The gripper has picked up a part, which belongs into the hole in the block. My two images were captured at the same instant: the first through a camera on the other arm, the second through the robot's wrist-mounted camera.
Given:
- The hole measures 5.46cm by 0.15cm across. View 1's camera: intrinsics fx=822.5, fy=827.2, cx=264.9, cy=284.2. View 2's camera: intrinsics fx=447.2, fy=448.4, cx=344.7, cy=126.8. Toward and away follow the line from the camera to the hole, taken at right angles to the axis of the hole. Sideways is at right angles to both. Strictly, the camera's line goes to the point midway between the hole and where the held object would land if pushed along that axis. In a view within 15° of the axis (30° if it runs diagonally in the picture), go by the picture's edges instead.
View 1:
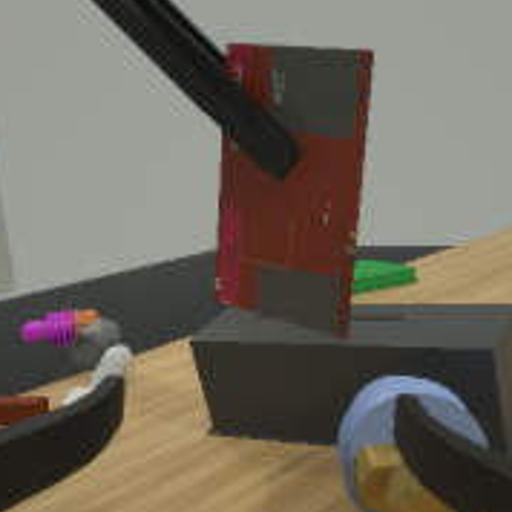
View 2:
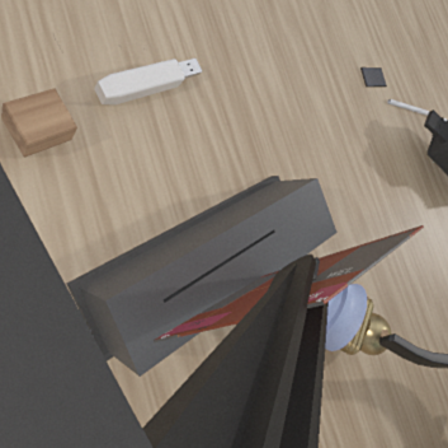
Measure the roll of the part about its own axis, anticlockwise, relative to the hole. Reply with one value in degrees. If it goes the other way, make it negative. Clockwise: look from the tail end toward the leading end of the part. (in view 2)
-8
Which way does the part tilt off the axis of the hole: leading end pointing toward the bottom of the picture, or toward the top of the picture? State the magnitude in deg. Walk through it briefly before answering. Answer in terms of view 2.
Leading end at (215, 304)
50 mm back along its center line: (299, 281)
If it were straight, that would be at (291, 329)
The difference has a component of 48.9 px toward the top of the picture
At about 3.37 px/mm, that's 48.9 / 3.37 = 14.5 mm
Its tail end leans asin(14.5 / 50) = 17° that way, so its leading end points toward the bottom of the picture
Answer: Down, 17 degrees
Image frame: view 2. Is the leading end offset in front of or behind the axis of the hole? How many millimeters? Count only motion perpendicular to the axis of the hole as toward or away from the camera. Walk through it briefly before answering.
View 2: leading end at (215, 304), hole at (224, 262)
View 1: leading end at (277, 318), hole at (325, 317)
Let g be the gap along the axis, d the offset away from view 2's camera, and s the offset downward in view 2
s ≈ 16.1 mm
In view 2 it looks 0.6 mm out along the axis: 0.49 g + 0.87 d - 0.07 s = 0.6
In view 1 it looks 3.0 mm out along the axis: 0.92 g - 0.37 d - 0.11 s = 3.0
Solving: g = 4.9 mm, d = -0.8 mm
Answer: In front, 0.8 mm
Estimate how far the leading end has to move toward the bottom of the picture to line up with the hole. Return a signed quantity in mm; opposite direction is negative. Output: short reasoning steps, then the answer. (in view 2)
Leading end at (215, 304), hole at (224, 262)
Gap along the axis ≈ 4.8 mm
Pushed straight in, it lands at (210, 302)
Its miss has a component of 42.7 px toward the bottom of the picture
Scale that way ≈ 2.65 px/mm
Offset = 42.7 / 2.65 = 16.1 mm
Answer: -16.1
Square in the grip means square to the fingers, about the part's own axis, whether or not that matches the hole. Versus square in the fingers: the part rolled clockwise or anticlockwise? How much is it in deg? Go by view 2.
Clockwise, 8 degrees
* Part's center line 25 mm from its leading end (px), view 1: (282, 244)
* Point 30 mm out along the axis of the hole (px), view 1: (307, 233)
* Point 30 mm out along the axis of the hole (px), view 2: (264, 269)
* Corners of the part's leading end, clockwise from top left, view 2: (156, 338), (262, 276), (263, 278), (157, 340)
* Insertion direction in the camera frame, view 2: [-0.68, 0.13, 0.72]
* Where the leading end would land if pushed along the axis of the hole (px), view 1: (280, 331)
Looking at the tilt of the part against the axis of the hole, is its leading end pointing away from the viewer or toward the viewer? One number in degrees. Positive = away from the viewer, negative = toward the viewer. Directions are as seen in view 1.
-4
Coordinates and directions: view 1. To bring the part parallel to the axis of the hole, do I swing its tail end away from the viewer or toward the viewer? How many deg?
Toward, 4 degrees
